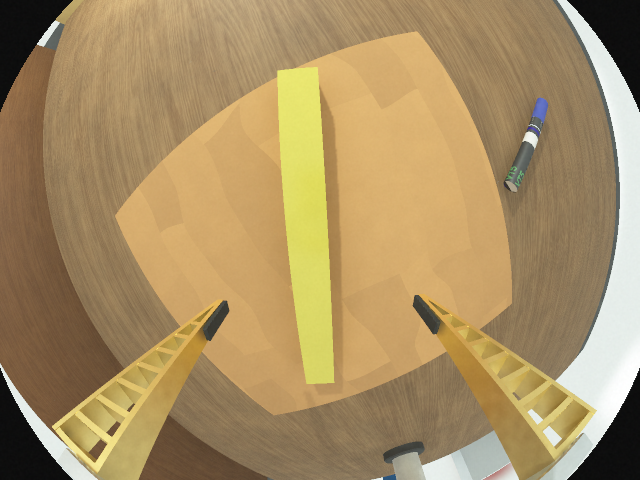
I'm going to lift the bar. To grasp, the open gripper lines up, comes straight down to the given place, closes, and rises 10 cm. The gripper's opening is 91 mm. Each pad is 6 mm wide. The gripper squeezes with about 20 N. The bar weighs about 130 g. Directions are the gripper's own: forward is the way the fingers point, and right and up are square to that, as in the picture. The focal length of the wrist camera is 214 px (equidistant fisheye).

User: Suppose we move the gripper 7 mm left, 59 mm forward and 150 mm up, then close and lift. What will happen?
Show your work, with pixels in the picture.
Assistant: Open fingertips: (242, 67) and (366, 61)
Their height above the table: 10 mm
Way in: clear.
Between the pads: nothing. They close 11 mm to the side of it.
Answer: The fingers miss it, and close on air.
